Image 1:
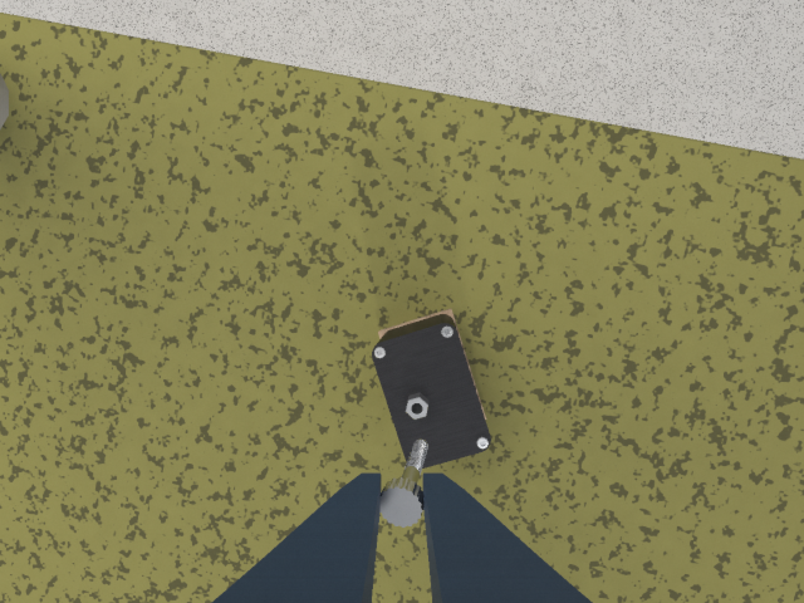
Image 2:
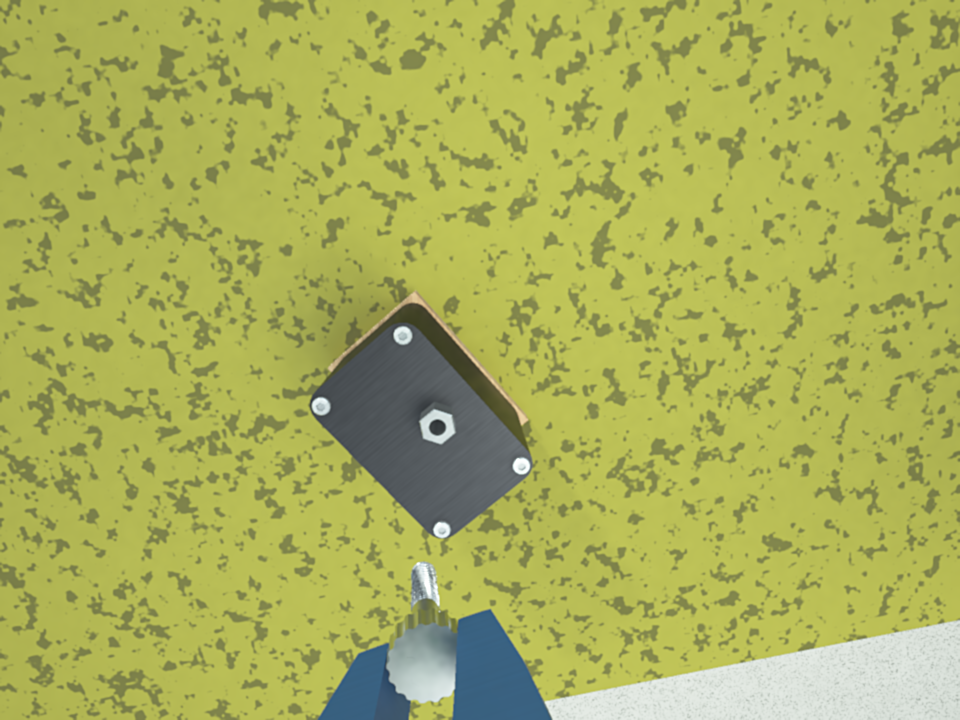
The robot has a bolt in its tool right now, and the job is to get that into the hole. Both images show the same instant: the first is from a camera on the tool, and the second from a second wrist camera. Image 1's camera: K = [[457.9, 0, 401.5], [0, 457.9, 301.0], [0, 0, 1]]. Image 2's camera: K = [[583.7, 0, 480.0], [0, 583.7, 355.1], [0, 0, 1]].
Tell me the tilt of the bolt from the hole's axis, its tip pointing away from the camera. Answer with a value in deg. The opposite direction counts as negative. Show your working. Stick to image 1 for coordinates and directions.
If it were straight, the bolt would be seen about 22° from end-on
It's seen about 31° from end-on
Its tail end leans 31 - 22 = 9° away from the camera, so its tip points towards the camera
Final answer: -9
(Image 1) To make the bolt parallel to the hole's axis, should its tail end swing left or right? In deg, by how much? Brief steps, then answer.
Tip at [421, 445]
30 mm back along its center line: [405, 491]
If it were straight, that would be at [418, 480]
The difference has a component of 11.5 px left
At about 3.02 px/mm, that's 11.5 / 3.02 = 3.8 mm
Its tail end leans asin(3.8 / 30) = 7° that way, so its tip points right
Final answer: 7° right
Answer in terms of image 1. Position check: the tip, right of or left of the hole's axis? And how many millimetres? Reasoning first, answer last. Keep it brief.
Tip at [421, 445], hole at [416, 408]
Gap along the axis ≈ 74.8 mm
Pushed straight in, it lands at [425, 393]
Its miss has a component of 7.0 px right
Scale that way ≈ 1.79 px/mm
Offset = 7.0 / 1.79 = 3.9 mm
Final answer: 3.9 mm right
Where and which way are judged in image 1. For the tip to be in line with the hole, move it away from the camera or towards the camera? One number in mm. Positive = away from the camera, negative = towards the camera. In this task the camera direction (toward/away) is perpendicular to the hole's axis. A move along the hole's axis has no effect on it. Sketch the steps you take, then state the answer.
Image 1: tip at [421, 445], hole at [416, 408]
Image 2: tip at [423, 573], hole at [437, 427]
Let g be the gap along the axis, d the offset away from image 1's camera, and s the offset to the right in image 1
s ≈ 3.9 mm
In image 1 it looks 13.9 mm out along the axis: 0.3 g + 0.95 d - 0.02 s = 13.9
In image 2 it looks 34.8 mm out along the axis: 0.34 g - 0.87 d + 0.36 s = 34.8
Solving: g = 75.1 mm, d = -9.0 mm
Final answer: 9.0
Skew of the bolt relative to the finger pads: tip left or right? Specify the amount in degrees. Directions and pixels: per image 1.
12° right
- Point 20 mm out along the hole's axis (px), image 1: [415, 420]
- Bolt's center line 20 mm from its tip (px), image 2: [425, 613]
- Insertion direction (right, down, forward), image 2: [-0.04, -0.23, 0.97]
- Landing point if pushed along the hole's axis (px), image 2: [434, 452]
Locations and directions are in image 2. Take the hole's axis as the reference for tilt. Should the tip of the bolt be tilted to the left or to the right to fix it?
The tip should be tilted to the right.
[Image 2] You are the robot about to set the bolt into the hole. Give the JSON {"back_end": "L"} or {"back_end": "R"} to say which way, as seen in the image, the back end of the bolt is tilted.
{"back_end": "R"}
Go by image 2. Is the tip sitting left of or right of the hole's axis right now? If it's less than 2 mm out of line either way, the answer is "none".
none
